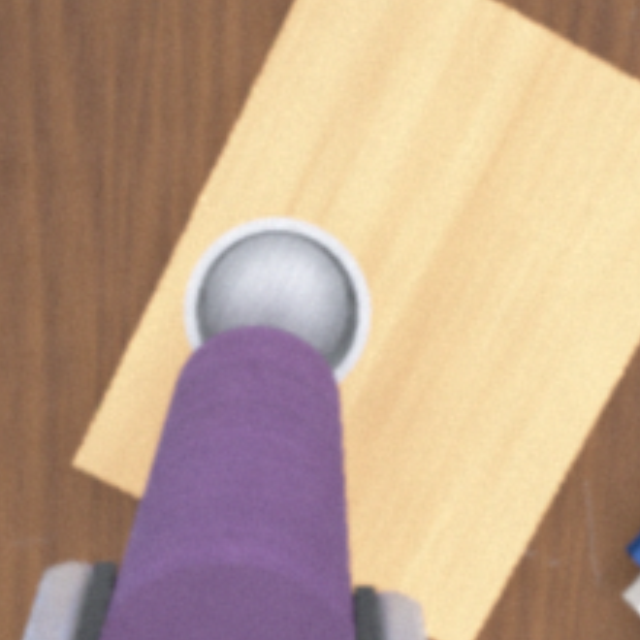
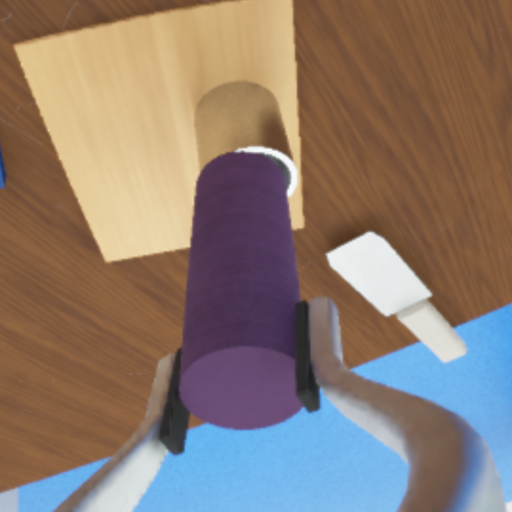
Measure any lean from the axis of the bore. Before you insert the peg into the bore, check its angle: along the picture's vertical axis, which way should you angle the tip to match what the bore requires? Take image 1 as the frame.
Down

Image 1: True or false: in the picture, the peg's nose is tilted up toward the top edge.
True

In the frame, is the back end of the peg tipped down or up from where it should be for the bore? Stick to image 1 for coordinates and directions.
down

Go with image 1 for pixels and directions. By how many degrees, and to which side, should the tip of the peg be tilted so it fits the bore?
2° to the left

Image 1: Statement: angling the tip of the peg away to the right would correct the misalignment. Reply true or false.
false

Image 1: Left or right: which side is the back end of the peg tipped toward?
Left

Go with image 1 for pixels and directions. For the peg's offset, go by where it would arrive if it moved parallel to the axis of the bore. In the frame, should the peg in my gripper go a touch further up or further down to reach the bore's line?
up

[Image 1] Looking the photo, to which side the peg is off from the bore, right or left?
Left
